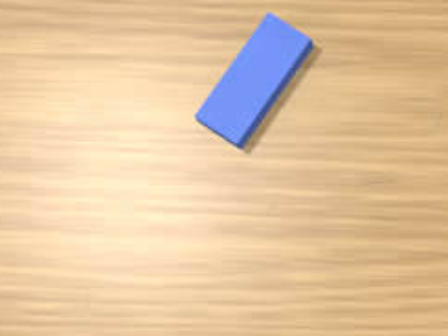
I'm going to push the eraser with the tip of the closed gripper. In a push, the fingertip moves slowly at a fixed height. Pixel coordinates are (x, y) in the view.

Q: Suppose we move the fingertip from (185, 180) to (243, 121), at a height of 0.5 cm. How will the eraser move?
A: It slides, and turns counterclockwise by about 5° (seen from above).
